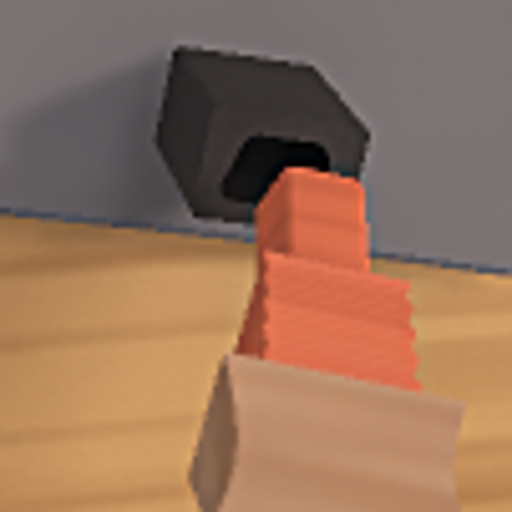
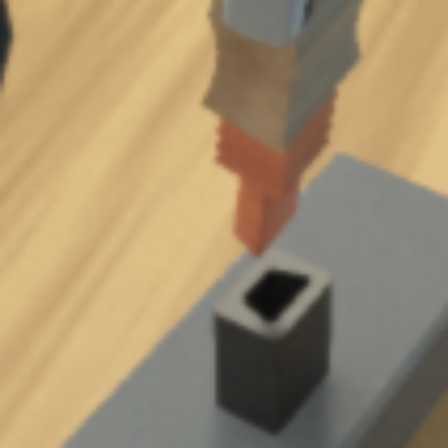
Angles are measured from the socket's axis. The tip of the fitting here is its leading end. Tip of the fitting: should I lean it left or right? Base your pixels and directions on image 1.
Left.

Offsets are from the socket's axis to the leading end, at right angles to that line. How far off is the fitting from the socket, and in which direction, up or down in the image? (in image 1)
1.6 mm up

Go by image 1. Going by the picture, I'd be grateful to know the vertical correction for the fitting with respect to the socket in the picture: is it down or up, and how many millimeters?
Down, 1.6 mm

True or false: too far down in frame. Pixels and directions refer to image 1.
False

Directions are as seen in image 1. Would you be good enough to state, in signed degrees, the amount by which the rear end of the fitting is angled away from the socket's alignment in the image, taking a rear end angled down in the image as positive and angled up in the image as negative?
+10°
